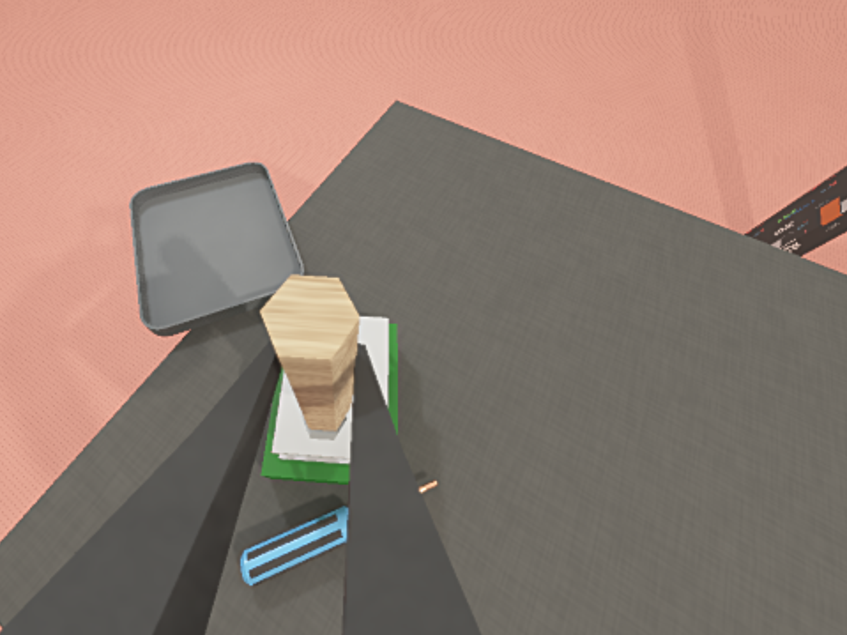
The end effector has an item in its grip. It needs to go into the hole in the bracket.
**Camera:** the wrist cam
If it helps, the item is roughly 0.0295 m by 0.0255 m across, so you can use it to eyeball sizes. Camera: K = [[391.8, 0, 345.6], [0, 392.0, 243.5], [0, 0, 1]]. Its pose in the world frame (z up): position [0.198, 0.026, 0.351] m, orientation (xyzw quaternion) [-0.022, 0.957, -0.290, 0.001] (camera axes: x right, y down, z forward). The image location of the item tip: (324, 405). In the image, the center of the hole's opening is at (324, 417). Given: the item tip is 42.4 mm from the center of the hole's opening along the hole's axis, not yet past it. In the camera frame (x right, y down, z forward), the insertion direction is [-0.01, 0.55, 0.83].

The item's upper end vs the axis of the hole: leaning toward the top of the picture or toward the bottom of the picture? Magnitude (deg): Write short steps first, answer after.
Tip at (324, 405)
50 mm back along its center line: (320, 381)
If it were straight, that would be at (320, 381)
The difference has a component of 0.0 px toward the bottom of the picture
At about 2.27 px/mm, that's 0.0 / 2.27 = 0.0 mm
Its upper end leans asin(0.0 / 50) = 0° that way
Answer: 0°
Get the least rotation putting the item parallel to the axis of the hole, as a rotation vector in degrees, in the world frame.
[0, 0, 0]
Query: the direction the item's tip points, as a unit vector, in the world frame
[0.00, 0.00, -1.00]
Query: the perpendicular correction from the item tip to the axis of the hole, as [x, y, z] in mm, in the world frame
[2.0, -1.1, 0.0]
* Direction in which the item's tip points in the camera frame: [-0.01, 0.55, 0.83]
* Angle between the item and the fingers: 52°
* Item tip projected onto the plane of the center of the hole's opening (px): (327, 419)
